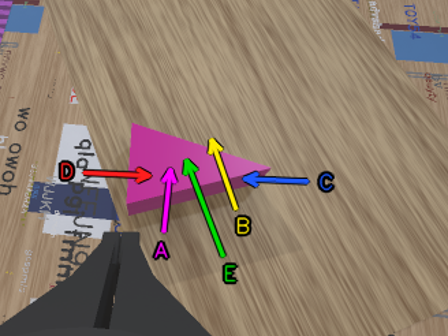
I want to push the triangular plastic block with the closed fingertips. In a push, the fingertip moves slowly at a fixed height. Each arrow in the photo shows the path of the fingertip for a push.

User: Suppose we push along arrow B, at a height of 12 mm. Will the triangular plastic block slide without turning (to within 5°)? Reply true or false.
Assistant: false
